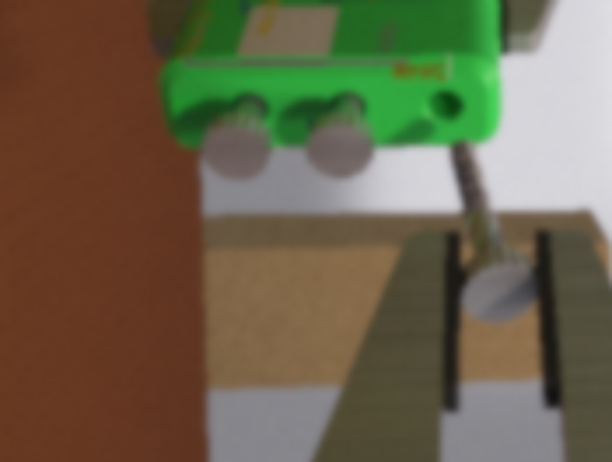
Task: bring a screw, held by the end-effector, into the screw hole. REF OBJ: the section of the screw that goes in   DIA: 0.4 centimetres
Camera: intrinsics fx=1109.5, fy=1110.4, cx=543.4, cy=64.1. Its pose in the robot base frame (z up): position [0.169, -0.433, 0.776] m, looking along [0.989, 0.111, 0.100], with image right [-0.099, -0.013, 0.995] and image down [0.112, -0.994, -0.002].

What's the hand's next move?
Swing the screw's rear end 9° left, pivoting on its tip. Shift the screw 2.7 mm left. Then slide it straight in.

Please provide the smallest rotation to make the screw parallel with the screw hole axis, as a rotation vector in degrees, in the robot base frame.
[6, -7, 0]

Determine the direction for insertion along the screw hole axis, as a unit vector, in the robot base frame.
[0.79, 0.61, 0.03]

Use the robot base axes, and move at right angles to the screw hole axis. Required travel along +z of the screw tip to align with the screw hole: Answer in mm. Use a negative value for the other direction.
-2.7

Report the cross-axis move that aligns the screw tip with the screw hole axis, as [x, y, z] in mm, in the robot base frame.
[-0.1, 0.2, -2.7]

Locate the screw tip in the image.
(461, 150)

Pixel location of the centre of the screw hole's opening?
(443, 106)

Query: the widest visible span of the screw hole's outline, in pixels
35 px

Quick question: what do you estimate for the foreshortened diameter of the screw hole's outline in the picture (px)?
29 px

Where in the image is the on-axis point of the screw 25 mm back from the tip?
(493, 267)

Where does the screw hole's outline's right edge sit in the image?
(461, 107)

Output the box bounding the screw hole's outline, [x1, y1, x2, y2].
[426, 92, 461, 121]

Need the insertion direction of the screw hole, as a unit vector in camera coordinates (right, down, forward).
[-0.06, -0.52, 0.85]

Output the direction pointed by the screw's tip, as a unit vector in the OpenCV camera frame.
[-0.22, -0.51, 0.83]

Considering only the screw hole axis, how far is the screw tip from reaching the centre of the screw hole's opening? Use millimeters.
10.7 mm

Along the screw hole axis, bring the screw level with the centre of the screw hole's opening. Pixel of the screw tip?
(462, 108)
